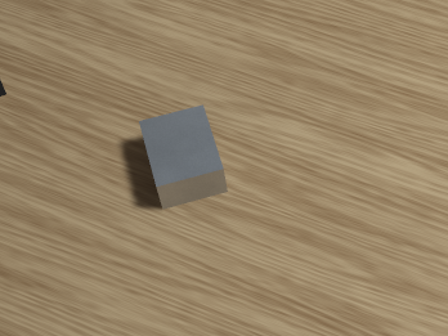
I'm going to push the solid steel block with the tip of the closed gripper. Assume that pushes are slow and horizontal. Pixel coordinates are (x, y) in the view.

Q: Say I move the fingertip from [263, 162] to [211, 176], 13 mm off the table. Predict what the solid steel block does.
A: It slides, and turns clockwise by about 35° (seen from above).

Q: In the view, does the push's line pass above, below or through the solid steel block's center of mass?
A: Below it

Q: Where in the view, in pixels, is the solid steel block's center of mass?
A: [183, 156]

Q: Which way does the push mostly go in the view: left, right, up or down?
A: left
